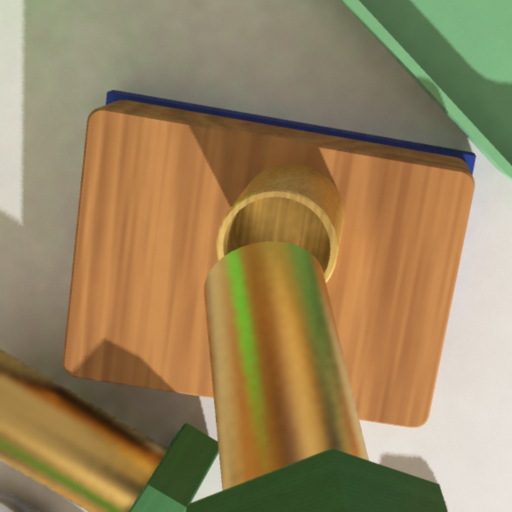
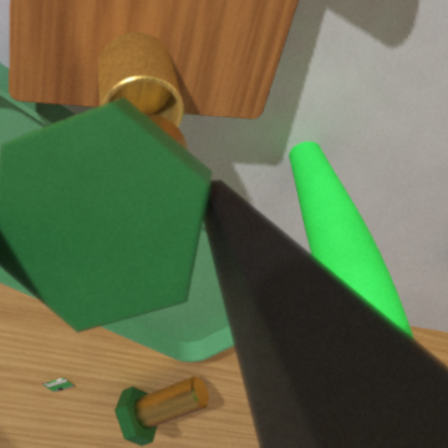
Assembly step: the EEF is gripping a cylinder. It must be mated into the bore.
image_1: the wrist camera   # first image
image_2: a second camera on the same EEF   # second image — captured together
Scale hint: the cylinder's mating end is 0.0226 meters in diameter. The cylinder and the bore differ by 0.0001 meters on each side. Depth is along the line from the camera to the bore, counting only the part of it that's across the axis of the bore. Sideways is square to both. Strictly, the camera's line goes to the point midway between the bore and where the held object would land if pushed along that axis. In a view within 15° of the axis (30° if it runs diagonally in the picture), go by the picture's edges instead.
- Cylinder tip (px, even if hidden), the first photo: [263, 278]
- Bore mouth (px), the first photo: [276, 248]
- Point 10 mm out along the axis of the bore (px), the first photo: [270, 262]
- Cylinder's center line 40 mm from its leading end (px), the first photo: [293, 455]
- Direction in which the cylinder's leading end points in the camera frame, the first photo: [-0.25, -0.62, 0.74]
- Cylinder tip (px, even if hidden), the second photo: [148, 152]
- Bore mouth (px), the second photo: [142, 113]
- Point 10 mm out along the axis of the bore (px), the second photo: [145, 132]
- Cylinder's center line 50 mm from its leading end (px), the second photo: [111, 200]
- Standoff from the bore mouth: 20.3 mm
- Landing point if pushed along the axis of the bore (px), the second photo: [142, 113]
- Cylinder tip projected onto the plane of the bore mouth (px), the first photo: [276, 249]
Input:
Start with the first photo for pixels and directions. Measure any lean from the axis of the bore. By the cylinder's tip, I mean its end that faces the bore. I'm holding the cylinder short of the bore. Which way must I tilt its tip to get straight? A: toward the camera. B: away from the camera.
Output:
B
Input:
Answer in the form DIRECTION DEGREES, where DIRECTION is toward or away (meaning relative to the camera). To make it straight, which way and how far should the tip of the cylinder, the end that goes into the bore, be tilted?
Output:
away 20
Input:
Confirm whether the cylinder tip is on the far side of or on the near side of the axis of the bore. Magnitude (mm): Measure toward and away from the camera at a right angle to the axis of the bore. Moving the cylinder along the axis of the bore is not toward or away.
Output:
Far side, 0.1 mm
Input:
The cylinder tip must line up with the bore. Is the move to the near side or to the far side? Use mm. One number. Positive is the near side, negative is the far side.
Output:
0.1
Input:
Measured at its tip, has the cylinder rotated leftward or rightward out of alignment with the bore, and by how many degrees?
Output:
Leftward, 23°
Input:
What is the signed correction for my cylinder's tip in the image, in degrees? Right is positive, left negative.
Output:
23°
